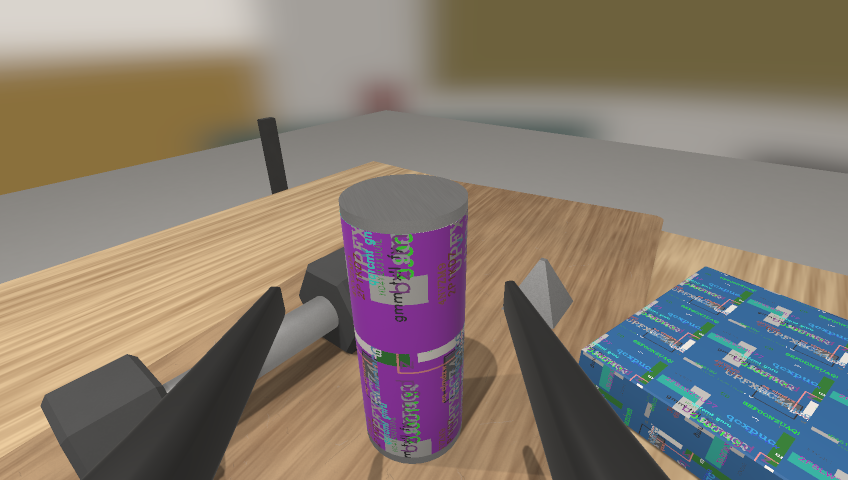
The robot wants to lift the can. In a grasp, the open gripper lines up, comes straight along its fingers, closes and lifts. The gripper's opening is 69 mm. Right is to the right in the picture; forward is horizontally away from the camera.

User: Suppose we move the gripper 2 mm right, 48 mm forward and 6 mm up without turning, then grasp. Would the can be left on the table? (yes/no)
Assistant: no
